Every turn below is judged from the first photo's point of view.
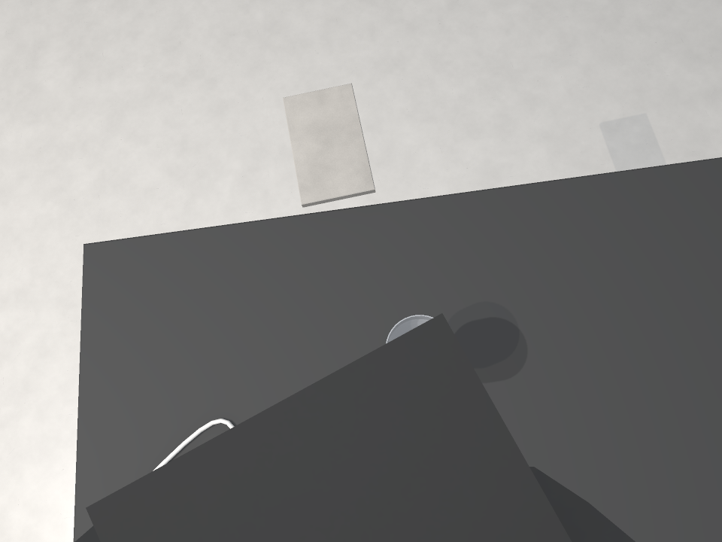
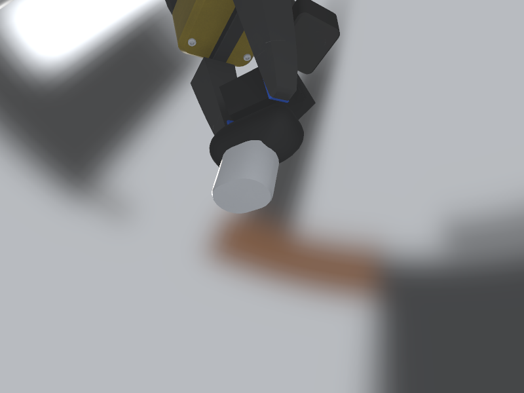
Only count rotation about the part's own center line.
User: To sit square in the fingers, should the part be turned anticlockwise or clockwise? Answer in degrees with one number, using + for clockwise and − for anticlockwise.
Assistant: 28
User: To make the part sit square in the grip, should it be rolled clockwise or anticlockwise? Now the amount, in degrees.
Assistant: 28° clockwise
